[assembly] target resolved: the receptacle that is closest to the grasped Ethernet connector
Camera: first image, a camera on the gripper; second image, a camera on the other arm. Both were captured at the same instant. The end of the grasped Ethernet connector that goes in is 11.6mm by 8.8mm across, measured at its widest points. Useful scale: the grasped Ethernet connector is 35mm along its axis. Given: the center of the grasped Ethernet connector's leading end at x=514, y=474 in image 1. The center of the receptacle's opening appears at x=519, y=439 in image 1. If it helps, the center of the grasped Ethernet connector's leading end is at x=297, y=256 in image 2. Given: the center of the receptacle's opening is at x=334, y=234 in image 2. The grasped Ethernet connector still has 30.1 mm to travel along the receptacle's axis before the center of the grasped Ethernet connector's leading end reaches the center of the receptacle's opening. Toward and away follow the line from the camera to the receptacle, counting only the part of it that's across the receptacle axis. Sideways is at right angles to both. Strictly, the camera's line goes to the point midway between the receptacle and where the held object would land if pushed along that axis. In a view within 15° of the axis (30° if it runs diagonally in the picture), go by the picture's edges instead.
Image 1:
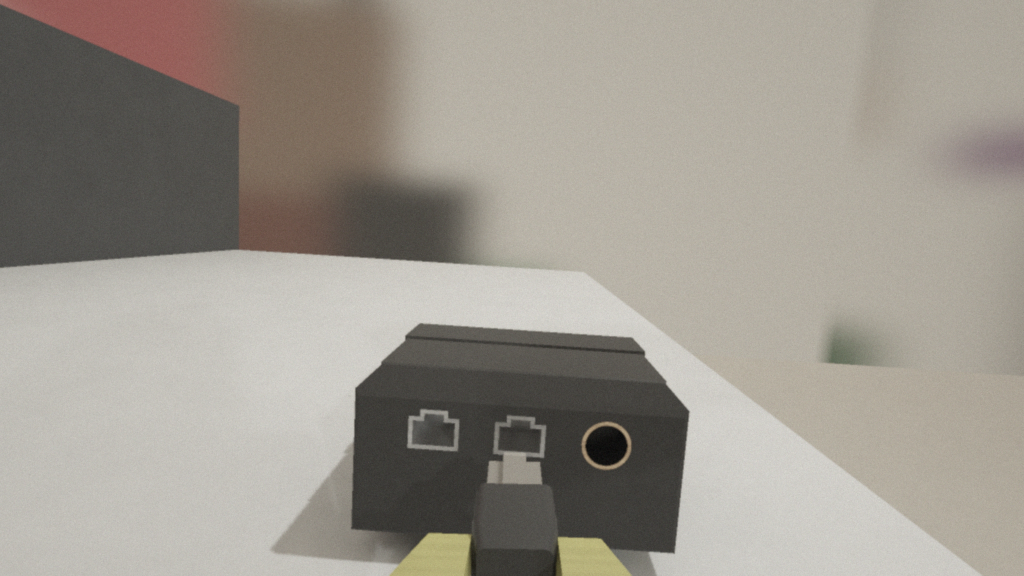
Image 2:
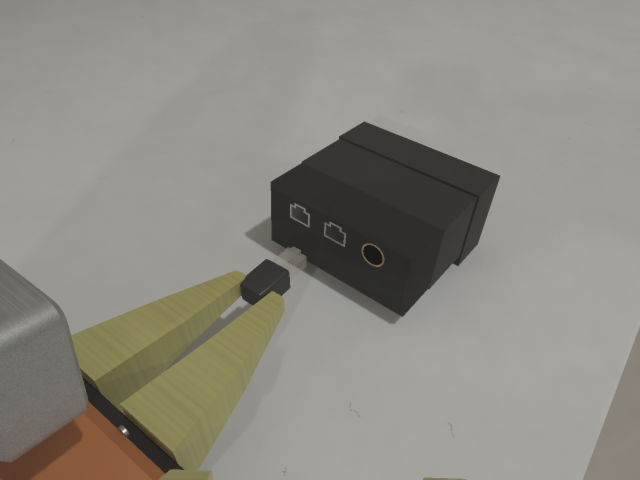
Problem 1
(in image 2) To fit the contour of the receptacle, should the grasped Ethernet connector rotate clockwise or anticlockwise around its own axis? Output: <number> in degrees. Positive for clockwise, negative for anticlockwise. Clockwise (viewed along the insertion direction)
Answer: 2
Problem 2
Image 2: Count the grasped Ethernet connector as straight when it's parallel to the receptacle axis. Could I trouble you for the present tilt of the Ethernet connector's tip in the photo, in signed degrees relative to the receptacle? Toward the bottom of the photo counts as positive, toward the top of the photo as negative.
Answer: -3°
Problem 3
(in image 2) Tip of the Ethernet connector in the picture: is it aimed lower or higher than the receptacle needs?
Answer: higher
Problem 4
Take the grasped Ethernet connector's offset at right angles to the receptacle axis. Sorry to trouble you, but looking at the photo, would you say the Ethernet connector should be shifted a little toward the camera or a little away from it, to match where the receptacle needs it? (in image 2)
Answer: away
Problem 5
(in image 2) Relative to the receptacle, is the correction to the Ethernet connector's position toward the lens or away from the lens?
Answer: Away from the lens
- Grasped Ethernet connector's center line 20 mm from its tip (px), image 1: x=514, y=526
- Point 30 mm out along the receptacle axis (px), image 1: x=516, y=490
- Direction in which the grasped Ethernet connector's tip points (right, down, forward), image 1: [-0.01, -0.16, 0.99]
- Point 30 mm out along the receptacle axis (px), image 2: x=299, y=262
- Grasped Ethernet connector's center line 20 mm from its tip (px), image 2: x=271, y=279
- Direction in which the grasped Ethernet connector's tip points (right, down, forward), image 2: [0.60, -0.53, 0.61]
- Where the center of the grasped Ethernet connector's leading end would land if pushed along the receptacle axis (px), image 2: x=334, y=228
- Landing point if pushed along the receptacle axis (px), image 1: x=517, y=426
